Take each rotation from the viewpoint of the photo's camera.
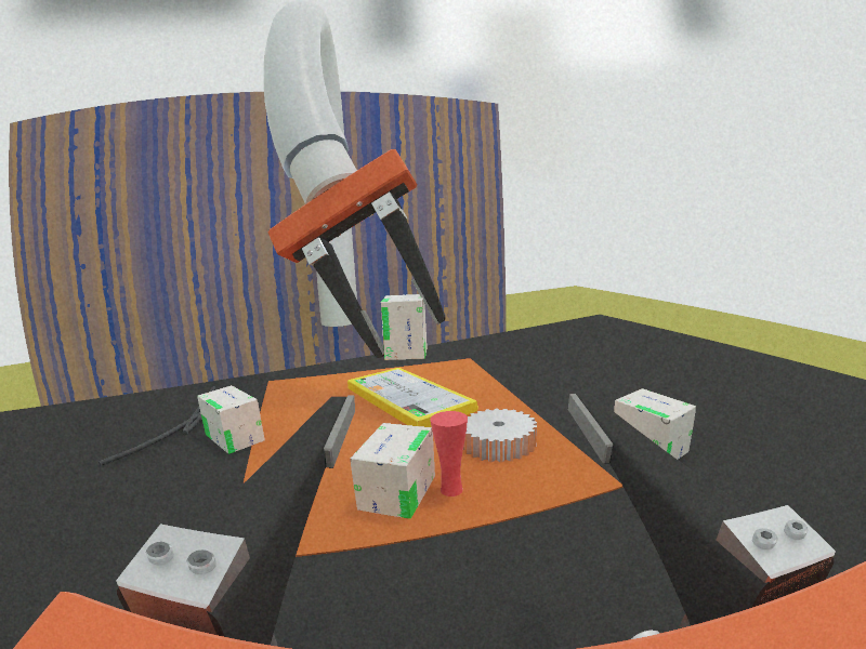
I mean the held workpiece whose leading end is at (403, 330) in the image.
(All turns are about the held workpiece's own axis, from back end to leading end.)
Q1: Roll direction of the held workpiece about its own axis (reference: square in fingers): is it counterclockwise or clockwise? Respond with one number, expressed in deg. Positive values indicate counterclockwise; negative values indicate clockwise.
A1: -28
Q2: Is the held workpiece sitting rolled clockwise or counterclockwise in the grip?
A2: clockwise
